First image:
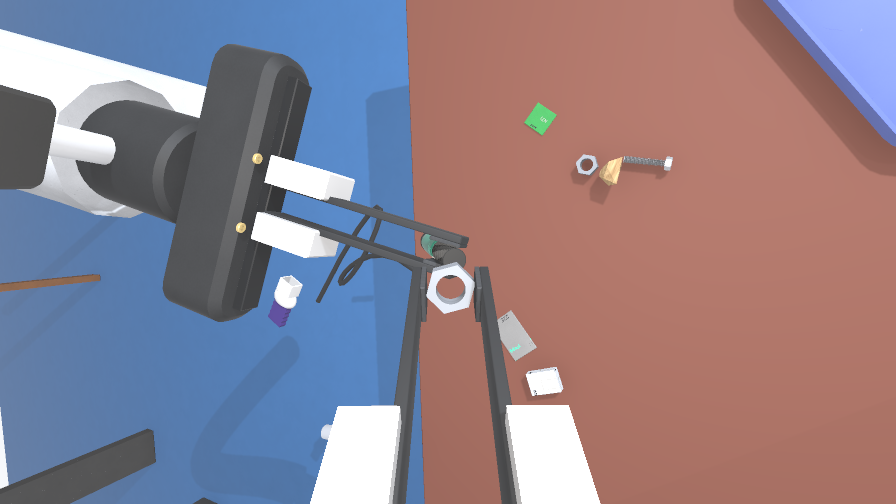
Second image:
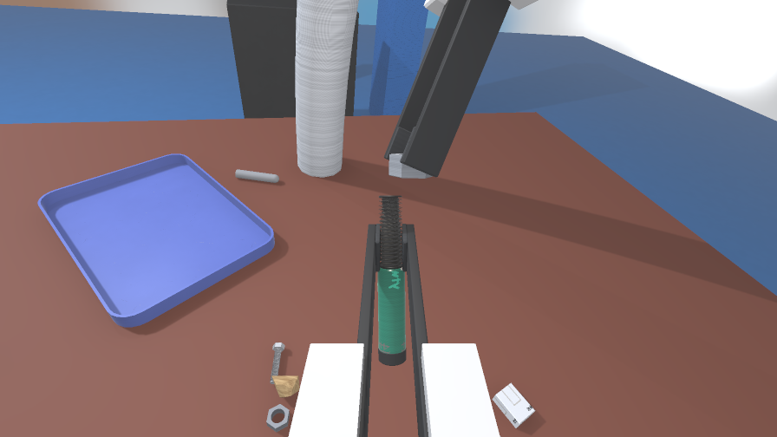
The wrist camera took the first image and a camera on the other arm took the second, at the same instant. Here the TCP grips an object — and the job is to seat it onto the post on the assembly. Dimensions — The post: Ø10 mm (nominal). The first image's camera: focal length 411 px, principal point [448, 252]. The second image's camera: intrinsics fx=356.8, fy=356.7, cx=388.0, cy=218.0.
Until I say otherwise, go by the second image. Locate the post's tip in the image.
[390, 195]

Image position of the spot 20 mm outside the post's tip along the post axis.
[389, 146]

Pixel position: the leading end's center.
[411, 175]

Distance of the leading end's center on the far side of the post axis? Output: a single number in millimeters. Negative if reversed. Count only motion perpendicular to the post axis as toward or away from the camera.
-0.4

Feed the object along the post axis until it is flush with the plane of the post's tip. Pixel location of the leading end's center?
[411, 195]

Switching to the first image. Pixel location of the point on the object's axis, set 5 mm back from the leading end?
[450, 287]

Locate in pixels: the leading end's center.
[450, 285]

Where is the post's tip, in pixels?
[454, 260]

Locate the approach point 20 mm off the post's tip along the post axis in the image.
[465, 269]

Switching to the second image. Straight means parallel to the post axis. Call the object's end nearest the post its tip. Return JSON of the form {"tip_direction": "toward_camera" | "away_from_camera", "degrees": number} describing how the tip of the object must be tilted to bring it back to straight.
{"tip_direction": "toward_camera", "degrees": 10}

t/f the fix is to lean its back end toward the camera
false

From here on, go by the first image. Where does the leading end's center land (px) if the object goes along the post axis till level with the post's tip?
[446, 280]

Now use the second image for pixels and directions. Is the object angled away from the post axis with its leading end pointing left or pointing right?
Left

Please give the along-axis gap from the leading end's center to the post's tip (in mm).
7.9

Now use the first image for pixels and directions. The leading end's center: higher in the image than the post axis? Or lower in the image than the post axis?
Lower

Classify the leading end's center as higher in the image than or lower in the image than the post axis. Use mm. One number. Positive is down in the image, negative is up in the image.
8.2
